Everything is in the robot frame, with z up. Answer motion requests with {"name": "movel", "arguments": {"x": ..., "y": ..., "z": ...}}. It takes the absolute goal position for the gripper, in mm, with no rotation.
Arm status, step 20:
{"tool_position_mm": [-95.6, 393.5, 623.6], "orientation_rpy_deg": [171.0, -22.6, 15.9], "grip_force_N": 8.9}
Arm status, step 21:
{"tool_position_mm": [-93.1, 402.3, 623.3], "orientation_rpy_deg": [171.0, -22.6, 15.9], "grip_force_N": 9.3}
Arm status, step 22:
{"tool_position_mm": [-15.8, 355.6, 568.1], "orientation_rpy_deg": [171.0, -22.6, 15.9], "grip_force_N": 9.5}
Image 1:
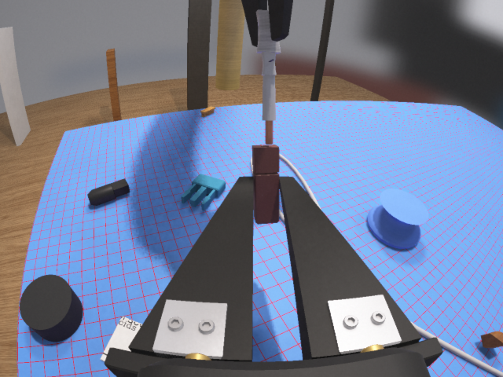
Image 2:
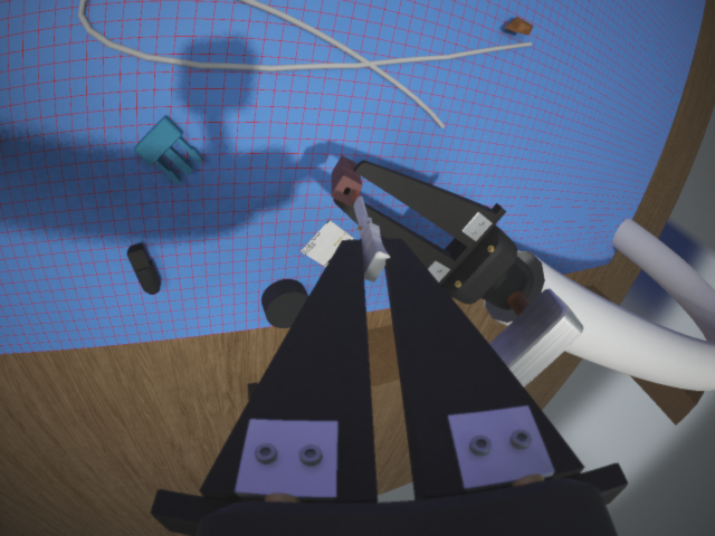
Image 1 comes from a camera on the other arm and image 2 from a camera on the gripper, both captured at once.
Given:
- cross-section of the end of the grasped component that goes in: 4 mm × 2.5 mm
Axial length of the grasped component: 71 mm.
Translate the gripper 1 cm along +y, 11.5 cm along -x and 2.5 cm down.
{"name": "movel", "arguments": {"x": -130.8, "y": 365.6, "z": 543.1}}
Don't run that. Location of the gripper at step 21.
[-93.1, 402.3, 623.3]
